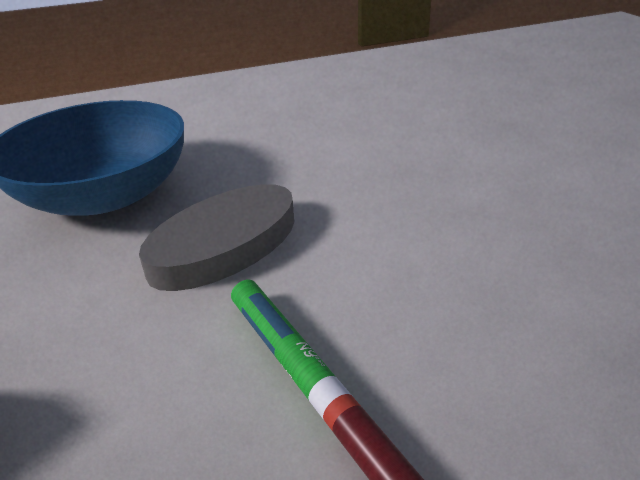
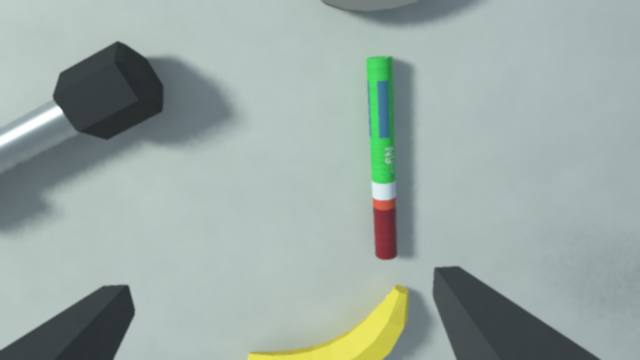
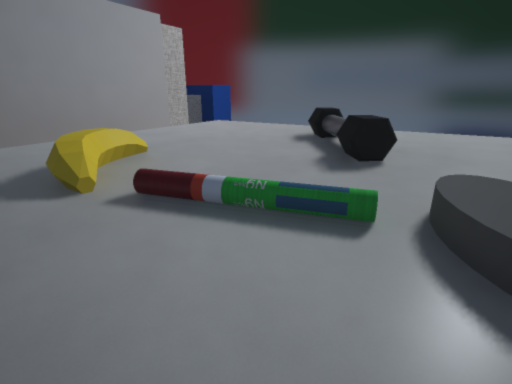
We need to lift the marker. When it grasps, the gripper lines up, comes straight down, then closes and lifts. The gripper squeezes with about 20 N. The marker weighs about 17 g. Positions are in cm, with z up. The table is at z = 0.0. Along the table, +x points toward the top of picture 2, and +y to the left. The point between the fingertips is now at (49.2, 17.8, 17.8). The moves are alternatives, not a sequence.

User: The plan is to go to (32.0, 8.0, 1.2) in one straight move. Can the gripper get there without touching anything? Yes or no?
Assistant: No

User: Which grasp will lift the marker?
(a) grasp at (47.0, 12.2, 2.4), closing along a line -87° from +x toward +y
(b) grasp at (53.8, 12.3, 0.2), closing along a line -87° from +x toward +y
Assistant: (b)

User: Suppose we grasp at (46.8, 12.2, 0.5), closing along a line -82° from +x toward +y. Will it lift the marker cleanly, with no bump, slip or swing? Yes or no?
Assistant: Yes
